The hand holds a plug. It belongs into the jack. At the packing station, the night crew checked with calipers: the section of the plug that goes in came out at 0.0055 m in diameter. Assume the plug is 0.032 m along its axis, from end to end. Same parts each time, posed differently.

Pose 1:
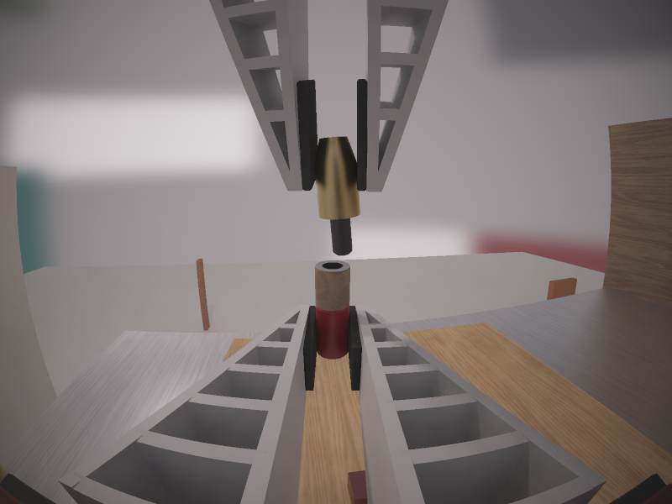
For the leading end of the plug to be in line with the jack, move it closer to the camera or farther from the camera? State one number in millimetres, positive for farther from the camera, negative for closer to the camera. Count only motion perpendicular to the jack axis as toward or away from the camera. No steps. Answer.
2.1
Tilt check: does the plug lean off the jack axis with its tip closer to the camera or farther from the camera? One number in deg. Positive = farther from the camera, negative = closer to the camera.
2
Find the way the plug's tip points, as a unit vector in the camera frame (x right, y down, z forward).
[0.08, 0.95, 0.30]

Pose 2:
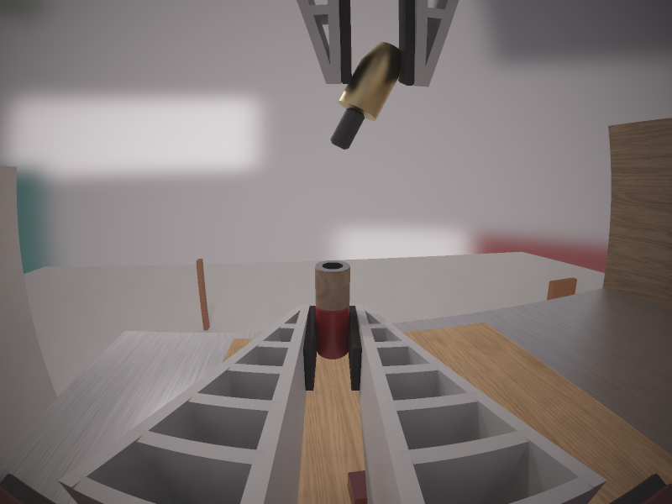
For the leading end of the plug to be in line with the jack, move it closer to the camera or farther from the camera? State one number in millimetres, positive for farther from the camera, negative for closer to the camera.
0.8
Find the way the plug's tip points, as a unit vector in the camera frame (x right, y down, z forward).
[-0.45, 0.86, 0.25]

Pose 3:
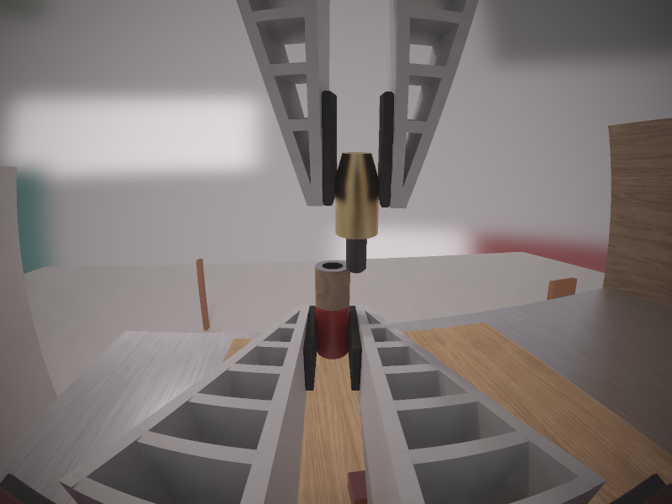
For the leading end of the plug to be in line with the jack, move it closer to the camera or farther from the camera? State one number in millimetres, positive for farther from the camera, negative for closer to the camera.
4.4
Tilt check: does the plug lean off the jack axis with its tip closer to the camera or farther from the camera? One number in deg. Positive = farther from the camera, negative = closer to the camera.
5
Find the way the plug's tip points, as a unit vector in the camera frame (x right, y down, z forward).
[0.02, 0.93, 0.36]

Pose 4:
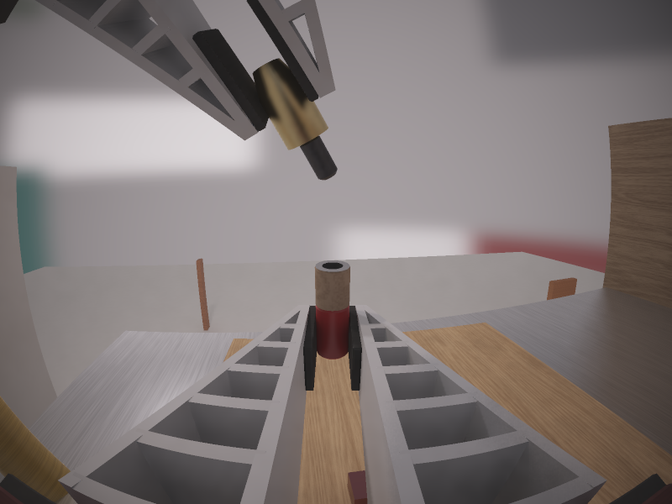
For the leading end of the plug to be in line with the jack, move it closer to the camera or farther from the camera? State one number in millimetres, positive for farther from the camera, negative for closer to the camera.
6.2
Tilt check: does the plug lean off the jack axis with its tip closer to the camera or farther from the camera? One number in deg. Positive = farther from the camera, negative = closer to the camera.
14
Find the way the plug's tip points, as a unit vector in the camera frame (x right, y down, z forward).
[0.46, 0.77, 0.44]
